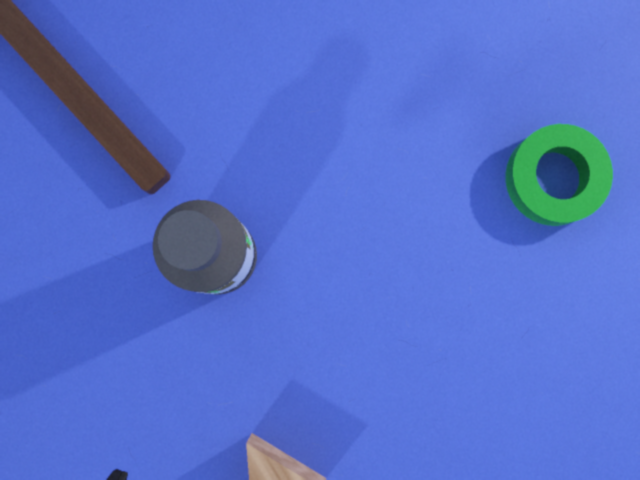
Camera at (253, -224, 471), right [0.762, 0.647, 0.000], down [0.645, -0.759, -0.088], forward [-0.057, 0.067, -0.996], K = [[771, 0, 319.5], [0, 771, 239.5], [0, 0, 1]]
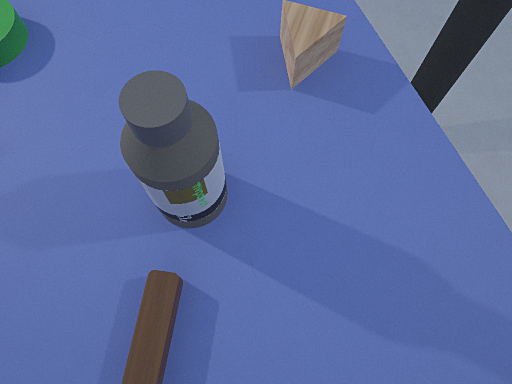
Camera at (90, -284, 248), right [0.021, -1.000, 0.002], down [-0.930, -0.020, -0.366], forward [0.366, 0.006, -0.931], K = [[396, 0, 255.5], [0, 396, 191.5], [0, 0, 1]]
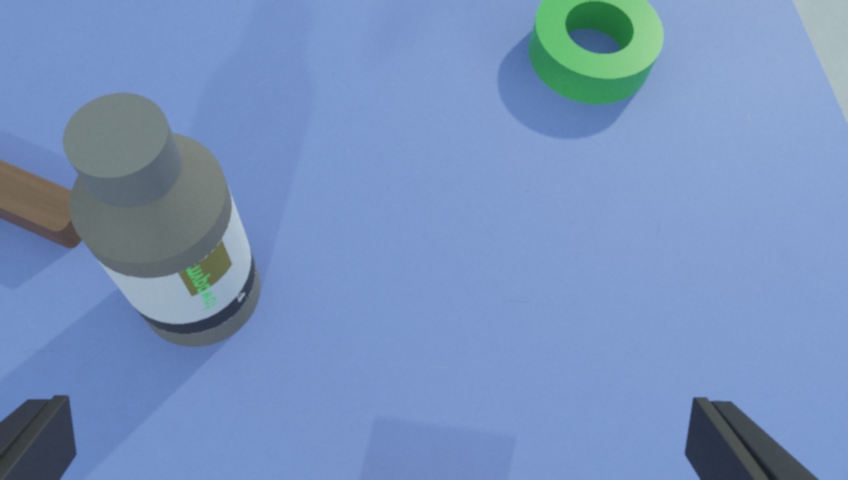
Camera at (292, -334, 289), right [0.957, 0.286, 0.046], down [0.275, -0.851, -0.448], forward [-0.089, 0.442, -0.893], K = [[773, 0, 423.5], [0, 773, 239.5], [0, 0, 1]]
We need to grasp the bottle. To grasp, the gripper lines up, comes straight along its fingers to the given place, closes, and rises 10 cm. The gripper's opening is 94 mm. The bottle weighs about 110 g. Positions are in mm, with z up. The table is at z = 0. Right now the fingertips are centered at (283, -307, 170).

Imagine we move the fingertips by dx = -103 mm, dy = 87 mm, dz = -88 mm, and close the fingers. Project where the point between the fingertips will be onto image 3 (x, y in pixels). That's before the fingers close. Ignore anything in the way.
(161, 130)

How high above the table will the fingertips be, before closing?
82 mm

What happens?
It's held firmly, and lifts cleanly.
